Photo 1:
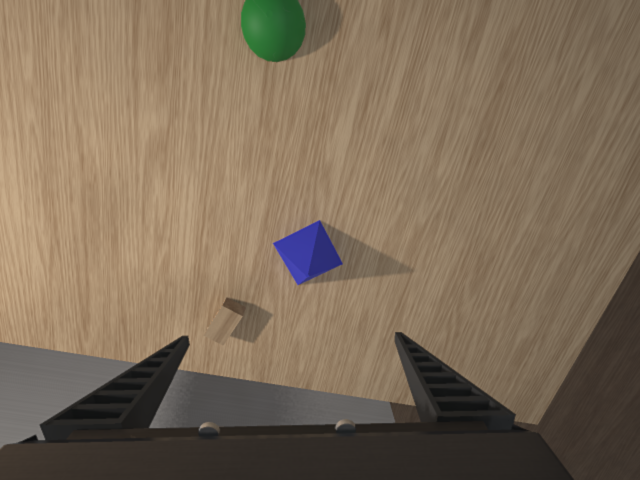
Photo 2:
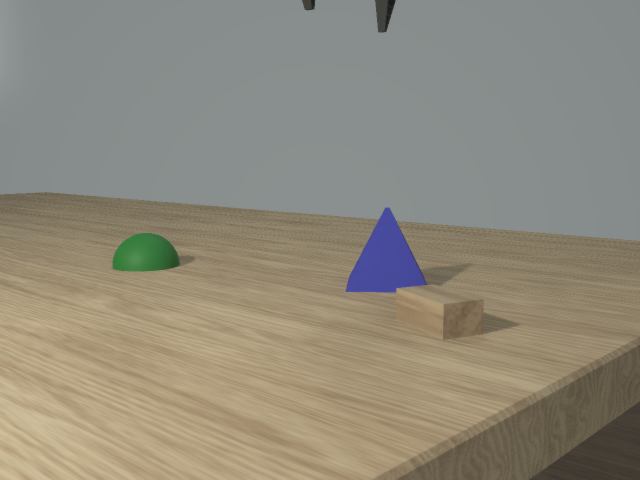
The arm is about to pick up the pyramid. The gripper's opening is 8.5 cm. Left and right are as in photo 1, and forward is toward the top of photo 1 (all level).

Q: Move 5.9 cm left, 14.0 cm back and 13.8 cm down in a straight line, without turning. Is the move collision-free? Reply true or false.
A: true
